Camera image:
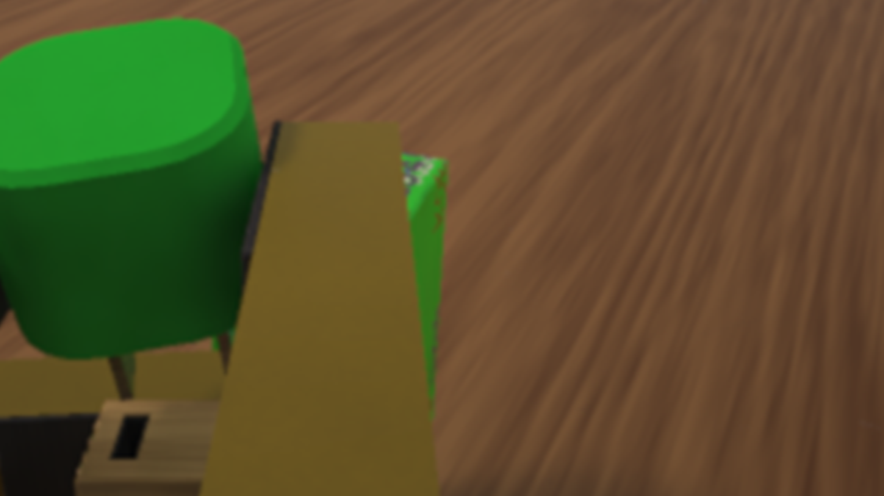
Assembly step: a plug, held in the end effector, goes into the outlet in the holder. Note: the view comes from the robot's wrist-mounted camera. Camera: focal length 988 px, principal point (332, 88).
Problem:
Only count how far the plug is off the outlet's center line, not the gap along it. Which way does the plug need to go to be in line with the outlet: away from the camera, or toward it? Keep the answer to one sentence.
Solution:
It needs to go toward the camera.

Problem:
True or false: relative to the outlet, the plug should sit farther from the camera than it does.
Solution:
False

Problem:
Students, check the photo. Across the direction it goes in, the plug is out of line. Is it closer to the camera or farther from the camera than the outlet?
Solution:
Farther

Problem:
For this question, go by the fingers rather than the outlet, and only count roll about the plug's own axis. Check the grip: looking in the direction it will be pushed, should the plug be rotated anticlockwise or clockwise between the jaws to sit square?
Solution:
It should be rotated clockwise between the jaws.

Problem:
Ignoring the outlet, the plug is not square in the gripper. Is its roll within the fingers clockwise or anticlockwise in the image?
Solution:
Anticlockwise

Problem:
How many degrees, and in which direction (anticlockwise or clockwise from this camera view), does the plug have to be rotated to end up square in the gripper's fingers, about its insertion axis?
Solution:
8.8°, clockwise

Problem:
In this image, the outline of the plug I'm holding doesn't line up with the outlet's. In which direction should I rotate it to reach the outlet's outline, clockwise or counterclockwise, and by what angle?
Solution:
Clockwise, 8.2°.

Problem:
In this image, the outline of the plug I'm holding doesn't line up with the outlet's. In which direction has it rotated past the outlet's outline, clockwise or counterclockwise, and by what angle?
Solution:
Counterclockwise, 8.2°.

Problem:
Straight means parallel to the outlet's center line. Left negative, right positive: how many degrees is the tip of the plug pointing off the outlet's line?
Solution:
7.6°

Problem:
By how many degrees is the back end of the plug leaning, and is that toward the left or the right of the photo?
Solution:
7.6°, toward the left.

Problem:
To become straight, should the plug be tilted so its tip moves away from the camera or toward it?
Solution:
It should be tilted so its tip moves toward the camera.

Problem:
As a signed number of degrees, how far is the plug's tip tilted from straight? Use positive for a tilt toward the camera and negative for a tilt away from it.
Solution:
-10.6°
